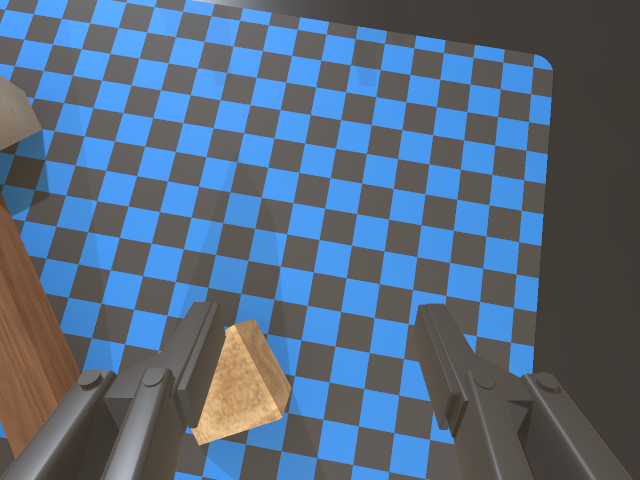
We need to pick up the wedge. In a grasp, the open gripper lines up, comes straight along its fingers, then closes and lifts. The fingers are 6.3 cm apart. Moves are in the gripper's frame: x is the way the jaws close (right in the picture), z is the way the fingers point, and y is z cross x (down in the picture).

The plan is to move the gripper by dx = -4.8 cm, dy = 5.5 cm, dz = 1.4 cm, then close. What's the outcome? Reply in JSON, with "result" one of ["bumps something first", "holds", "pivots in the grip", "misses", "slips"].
{"result": "bumps something first"}

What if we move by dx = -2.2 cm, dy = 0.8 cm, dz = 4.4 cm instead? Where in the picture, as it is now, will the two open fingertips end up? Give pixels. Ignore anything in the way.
[199, 263] and [339, 264]

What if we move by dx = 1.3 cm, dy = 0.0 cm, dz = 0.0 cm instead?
[263, 320] and [454, 321]

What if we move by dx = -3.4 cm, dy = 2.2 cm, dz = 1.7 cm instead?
[157, 330] and [313, 331]

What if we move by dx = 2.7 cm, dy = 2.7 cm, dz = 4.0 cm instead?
[308, 302] and [442, 303]

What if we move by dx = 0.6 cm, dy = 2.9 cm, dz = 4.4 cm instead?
[265, 299] and [395, 300]

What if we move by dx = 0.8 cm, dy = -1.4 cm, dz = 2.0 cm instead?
[254, 252] and [429, 253]

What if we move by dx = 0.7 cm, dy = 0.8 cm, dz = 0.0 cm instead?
[248, 337] and [433, 338]

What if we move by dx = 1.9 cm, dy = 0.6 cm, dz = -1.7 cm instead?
[274, 378] and [487, 379]
